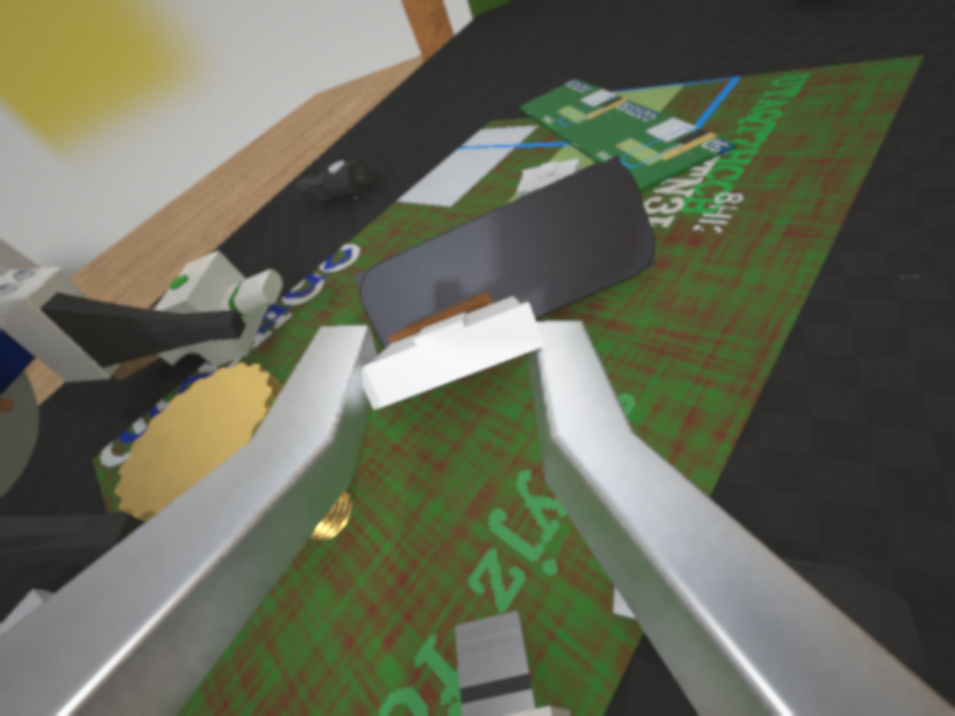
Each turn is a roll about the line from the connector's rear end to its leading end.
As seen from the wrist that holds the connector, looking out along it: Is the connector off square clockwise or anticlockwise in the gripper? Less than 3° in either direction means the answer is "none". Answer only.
anticlockwise
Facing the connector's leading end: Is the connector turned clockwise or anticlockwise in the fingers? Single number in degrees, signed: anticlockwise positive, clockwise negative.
-20.1
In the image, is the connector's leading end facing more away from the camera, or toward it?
away
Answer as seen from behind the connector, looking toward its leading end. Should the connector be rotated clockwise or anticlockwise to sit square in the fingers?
clockwise
